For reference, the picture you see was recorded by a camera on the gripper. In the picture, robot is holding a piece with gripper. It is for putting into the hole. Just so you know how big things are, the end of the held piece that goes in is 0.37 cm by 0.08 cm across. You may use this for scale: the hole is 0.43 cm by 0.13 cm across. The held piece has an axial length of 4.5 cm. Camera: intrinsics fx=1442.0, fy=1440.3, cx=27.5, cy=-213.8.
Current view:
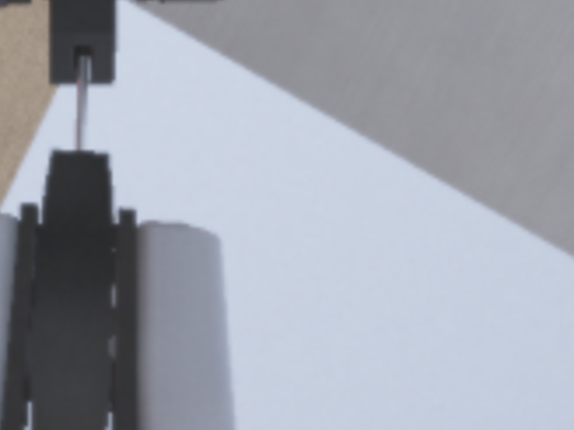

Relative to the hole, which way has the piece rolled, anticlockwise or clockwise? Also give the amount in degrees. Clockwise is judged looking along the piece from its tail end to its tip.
Unclear from this view: probably between 24 degrees clockwise and 10 degrees anticlockwise. I'd look again from closer, or from another side.
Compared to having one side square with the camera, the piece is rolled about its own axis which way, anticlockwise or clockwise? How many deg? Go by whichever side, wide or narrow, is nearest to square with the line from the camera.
Unclear from this view: probably between 31 degrees clockwise and 4 degrees anticlockwise. I'd look again from closer, or from another side.
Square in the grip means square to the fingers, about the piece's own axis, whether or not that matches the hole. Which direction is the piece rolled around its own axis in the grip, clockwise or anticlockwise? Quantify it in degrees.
Can't tell exactly from this view: somewhere between 22 degrees clockwise and 13 degrees anticlockwise. I'd look again from closer, or from another side.
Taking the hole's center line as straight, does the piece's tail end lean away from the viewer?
yes
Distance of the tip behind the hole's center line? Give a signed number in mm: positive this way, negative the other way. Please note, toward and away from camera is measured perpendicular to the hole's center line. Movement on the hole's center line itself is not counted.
0
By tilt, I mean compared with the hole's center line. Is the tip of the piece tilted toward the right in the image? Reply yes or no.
yes
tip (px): [83, 64]
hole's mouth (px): [82, 60]
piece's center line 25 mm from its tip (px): [69, 400]
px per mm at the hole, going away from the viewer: 6.4
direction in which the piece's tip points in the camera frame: [0.06, -0.83, 0.55]
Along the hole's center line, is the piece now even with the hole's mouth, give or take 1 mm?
yes
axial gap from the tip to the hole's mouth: 0 mm
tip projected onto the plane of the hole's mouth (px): [83, 61]
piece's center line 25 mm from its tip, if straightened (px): [86, 388]
